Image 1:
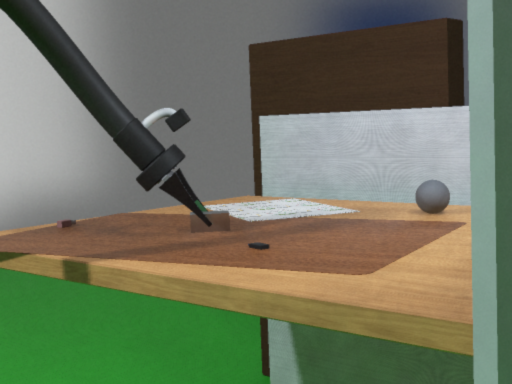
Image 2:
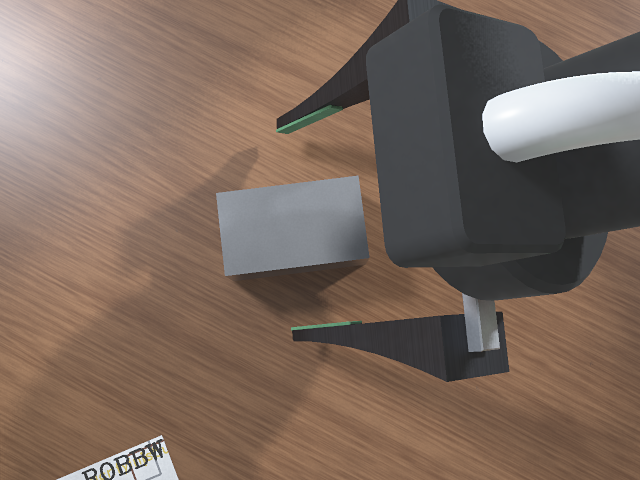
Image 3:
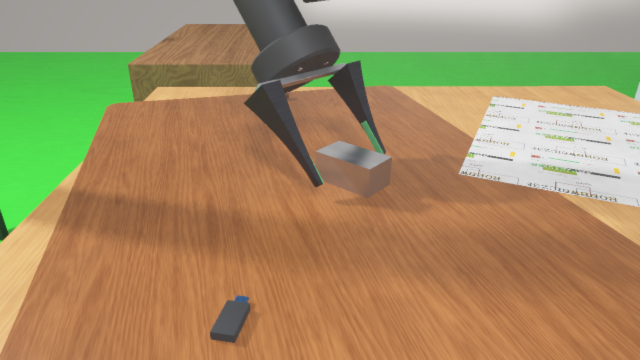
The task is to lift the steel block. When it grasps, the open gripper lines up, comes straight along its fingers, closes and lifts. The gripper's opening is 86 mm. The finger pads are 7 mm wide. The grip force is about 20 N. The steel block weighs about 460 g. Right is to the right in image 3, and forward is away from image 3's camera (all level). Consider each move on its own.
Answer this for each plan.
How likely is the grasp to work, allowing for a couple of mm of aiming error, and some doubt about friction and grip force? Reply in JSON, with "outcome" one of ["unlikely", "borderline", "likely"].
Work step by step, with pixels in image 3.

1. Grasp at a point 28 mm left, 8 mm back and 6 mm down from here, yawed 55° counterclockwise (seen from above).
Open fingertips: (313, 159) and (334, 200)
Their height above the table: 7 mm
Way in: clear.
The fingers overlap it by 9 mm from their tips.
They meet a corner or a slope.
That's too steep for friction to hold.
Answer: {"outcome": "unlikely"}

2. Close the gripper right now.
Open fingertips: (322, 184) and (381, 155)
Their height above the table: 14 mm
Way in: clear.
The fingers overlap it by 22 mm from their tips.
Width at the pads: 35 mm
Once gripped, the pads press on it head-on.
Weight: about 460 g
Center of mass: (352, 167)
The pads can hold that.
Answer: {"outcome": "likely"}

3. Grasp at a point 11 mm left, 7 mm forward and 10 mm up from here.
Open fingertips: (309, 170) and (369, 143)
Their height above the table: 23 mm
Way in: clear.
The fingers overlap it by 9 mm from their tips.
Width at the pads: 35 mm
Once gripped, the pads press on it head-on.
Weight: about 460 g
Center of mass: (352, 167)
The pads can hold that.
Answer: {"outcome": "likely"}

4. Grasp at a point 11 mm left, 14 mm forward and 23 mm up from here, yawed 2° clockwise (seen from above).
Open fingertips: (307, 152) and (370, 128)
Their height above the table: 37 mm
Way in: clear.
Between the pads: nothing. They close 9 mm short of it.
Answer: {"outcome": "unlikely"}

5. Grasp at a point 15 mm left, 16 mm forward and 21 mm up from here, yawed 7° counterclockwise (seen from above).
Open fingertips: (309, 156) and (360, 128)
Their height above the table: 34 mm
Way in: clear.
Between the pads: nothing. They close 5 mm short of it.
Answer: {"outcome": "unlikely"}

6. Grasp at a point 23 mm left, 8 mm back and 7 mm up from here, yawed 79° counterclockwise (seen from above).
Open fingertips: (301, 151) and (360, 183)
Their height above the table: 20 mm
Way in: clear.
The fingers overlap it by 4 mm from their tips.
They only catch its edge, so the first finger pushes it aside.
Answer: {"outcome": "unlikely"}
